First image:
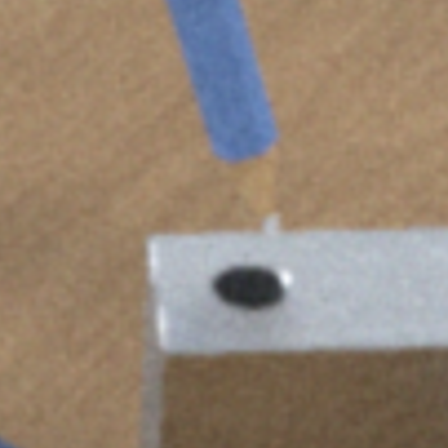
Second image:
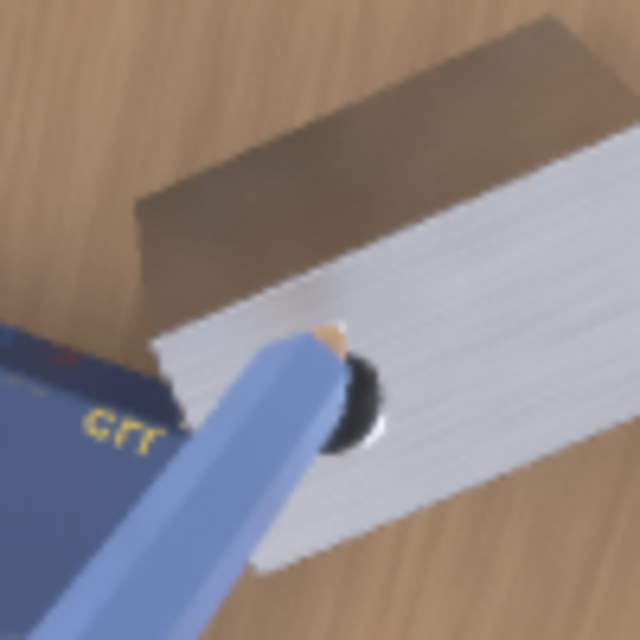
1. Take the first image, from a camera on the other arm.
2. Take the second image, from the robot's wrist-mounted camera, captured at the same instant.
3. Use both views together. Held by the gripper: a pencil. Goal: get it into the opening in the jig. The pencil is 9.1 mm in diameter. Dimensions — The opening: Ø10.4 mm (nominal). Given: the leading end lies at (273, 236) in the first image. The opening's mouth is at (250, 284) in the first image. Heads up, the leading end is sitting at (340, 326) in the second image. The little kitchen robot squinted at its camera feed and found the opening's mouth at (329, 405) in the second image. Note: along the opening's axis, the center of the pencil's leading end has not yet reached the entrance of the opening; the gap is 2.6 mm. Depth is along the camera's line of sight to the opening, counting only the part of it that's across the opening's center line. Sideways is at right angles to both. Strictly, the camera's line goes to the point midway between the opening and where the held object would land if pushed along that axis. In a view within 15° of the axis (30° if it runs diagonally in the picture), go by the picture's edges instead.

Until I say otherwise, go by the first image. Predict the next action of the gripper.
Tilt the pencil's tail end 18.8 deg right and 4.6 deg towards the camera, pivoting on its leading end. Move the pencil 2.6 mm left and 8.3 mm towards the camera. Then slide it straight in.
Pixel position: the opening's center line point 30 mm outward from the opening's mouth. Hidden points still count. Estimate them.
(265, 97)
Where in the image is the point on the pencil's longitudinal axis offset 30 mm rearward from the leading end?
(216, 47)
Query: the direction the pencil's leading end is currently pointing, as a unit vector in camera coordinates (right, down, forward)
[0.30, 0.83, 0.48]
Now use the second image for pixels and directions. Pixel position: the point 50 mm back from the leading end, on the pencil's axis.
(186, 542)
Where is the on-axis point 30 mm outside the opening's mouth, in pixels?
(366, 536)
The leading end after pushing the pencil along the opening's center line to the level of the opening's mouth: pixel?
(337, 317)
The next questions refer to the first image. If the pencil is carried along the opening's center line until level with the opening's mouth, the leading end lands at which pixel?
(271, 251)
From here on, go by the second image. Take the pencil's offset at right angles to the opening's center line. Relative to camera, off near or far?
Near
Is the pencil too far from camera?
No
